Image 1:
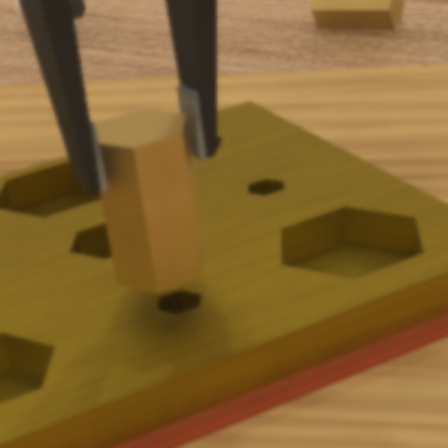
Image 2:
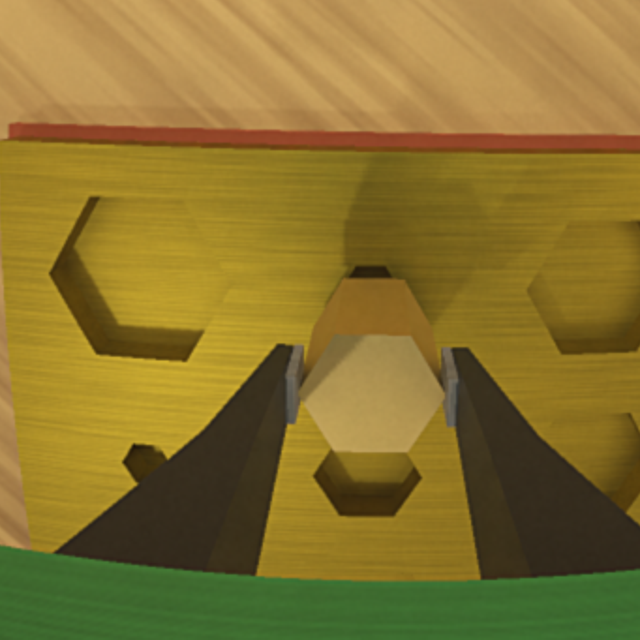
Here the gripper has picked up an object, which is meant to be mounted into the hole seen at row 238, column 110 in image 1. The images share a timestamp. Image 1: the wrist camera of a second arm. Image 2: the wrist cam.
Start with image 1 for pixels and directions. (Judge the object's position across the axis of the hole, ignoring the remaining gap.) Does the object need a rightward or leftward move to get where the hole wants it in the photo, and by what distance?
Leftward, 12.3 mm
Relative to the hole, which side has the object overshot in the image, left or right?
Right
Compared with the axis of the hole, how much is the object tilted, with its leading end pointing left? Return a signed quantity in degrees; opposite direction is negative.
0.0
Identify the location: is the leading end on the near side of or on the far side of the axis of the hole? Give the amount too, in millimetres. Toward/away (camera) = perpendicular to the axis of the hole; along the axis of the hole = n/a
37.3 mm to the near side
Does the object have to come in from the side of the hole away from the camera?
No
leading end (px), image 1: [162, 269]
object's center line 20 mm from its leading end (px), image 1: [150, 197]
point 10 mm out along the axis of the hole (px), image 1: [104, 206]
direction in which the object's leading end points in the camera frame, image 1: [0.12, 0.83, 0.55]
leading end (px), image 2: [372, 328]
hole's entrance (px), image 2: [367, 477]
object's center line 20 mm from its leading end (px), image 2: [372, 359]
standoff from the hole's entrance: 6.7 mm
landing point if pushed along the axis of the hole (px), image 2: [373, 318]
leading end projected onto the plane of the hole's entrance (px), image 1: [166, 292]
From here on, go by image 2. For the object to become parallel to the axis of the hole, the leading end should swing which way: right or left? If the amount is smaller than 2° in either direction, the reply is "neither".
neither
